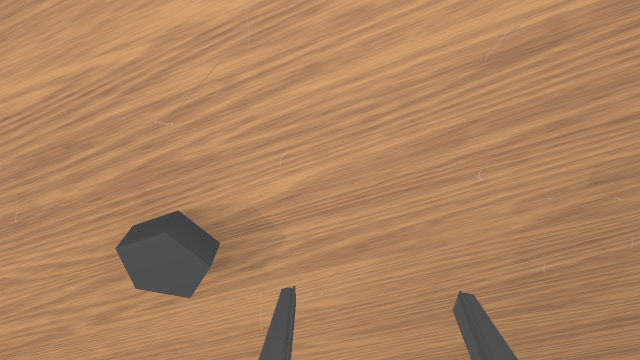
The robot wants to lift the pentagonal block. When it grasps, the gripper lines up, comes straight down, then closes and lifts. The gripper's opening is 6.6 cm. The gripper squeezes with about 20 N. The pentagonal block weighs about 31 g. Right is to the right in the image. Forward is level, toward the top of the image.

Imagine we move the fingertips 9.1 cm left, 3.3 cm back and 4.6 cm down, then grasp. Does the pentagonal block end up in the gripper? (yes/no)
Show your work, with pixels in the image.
Open fingertips: [147, 268] and [260, 271]
Their height above the table: 1.6 cm
Way in: a finger hits the pentagonal block at [146, 279].
Answer: no
